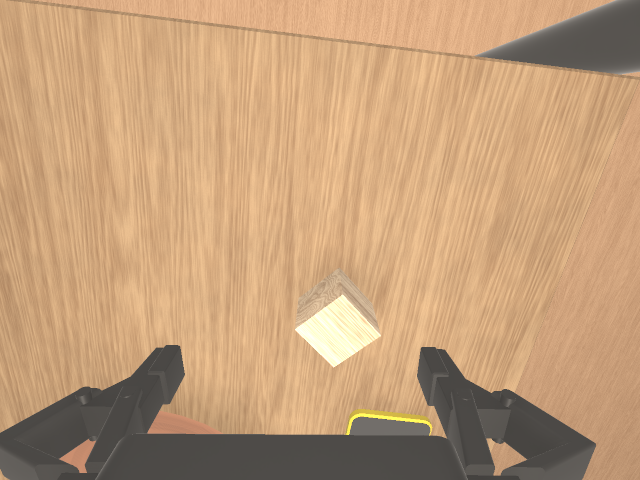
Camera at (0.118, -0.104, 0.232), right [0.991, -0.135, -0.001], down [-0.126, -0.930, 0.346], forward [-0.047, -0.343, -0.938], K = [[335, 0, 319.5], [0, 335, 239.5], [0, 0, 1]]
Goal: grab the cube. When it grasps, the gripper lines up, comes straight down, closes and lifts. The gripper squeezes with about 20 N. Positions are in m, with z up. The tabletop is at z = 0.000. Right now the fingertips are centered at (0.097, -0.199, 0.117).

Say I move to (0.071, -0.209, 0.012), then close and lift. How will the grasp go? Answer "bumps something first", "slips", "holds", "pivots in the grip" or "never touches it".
bumps something first

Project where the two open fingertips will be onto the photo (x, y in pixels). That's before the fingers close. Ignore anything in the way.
(207, 278) and (344, 279)

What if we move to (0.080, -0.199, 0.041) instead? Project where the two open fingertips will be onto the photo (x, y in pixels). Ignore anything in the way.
(202, 282) and (358, 283)

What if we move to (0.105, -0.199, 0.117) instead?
(200, 358) and (436, 360)
